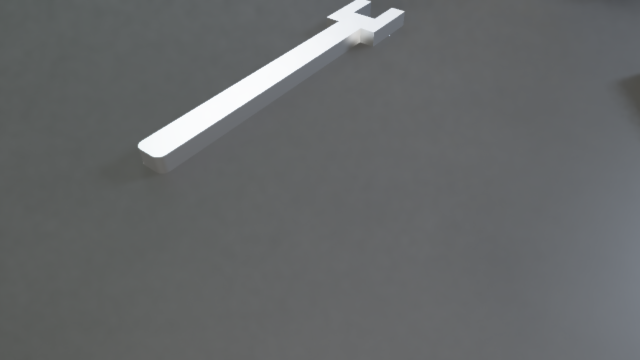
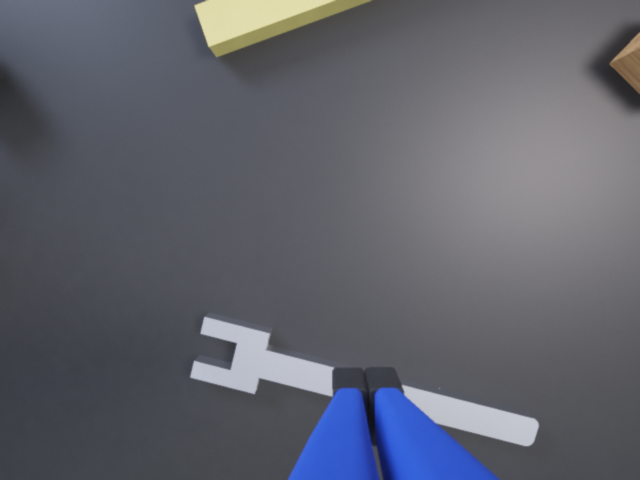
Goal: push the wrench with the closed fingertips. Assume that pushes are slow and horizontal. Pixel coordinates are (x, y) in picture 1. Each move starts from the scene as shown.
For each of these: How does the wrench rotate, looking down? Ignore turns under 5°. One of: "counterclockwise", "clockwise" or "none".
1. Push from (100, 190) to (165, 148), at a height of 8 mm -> none
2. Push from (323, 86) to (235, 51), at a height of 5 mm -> clockwise
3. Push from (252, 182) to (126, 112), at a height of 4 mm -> clockwise
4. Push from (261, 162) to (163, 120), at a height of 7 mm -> clockwise
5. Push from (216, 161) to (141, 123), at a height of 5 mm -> clockwise
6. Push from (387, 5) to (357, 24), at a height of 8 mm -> none
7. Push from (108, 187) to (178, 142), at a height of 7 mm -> none
